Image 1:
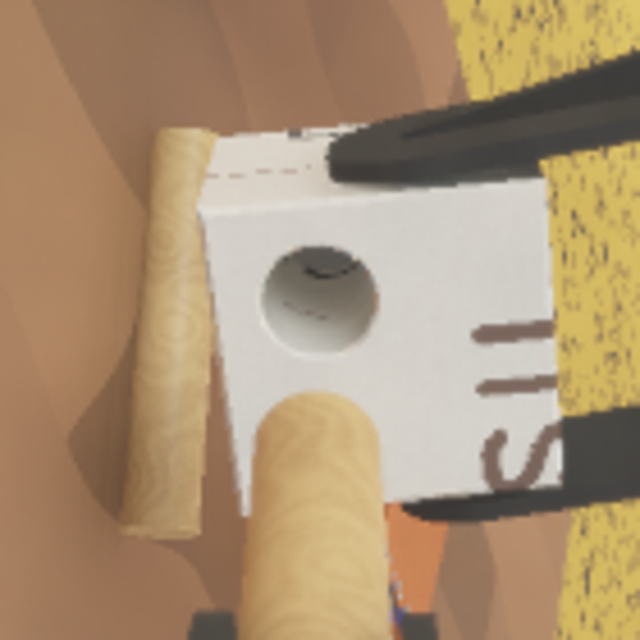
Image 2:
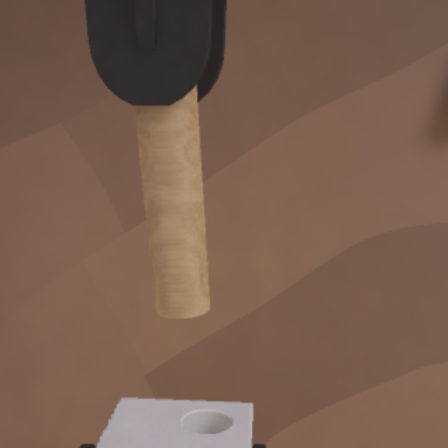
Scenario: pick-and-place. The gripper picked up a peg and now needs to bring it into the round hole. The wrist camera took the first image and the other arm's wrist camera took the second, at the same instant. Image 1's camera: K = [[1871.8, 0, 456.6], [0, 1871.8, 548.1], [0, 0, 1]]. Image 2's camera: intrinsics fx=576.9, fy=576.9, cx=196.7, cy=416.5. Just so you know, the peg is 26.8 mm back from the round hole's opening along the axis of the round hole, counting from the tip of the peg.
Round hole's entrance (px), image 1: (318, 302)
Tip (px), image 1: (317, 448)
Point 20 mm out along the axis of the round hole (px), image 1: (314, 369)
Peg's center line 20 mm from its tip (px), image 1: (316, 556)
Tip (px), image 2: (183, 309)
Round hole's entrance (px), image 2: (207, 421)
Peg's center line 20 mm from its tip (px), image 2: (175, 212)
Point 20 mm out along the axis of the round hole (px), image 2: (207, 340)
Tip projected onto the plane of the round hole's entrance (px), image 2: (185, 419)
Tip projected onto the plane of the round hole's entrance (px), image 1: (321, 350)

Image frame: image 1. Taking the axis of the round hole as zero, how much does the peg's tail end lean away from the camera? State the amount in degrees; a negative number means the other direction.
+4

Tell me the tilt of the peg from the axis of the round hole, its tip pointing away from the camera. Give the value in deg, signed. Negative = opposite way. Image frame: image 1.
-4

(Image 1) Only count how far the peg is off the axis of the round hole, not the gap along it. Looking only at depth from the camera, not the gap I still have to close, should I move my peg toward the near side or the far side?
Toward the near side.

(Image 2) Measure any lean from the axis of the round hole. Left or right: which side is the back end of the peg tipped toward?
Left

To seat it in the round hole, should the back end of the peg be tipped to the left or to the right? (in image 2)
right

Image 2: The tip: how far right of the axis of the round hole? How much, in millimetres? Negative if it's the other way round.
-5.2

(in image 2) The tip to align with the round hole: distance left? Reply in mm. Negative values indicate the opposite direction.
-5.2
